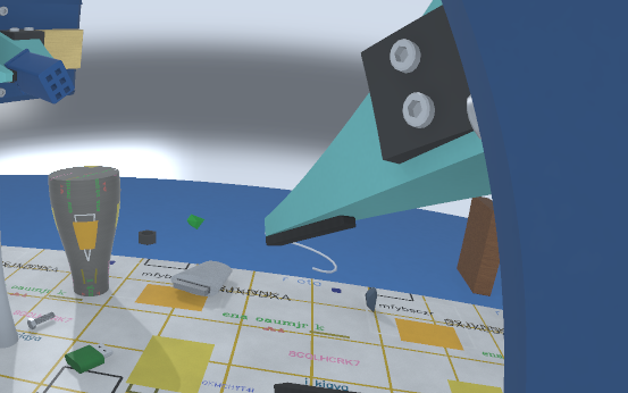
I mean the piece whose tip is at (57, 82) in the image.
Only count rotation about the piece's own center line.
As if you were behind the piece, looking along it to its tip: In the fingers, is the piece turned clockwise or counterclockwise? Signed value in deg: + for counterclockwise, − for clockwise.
-31
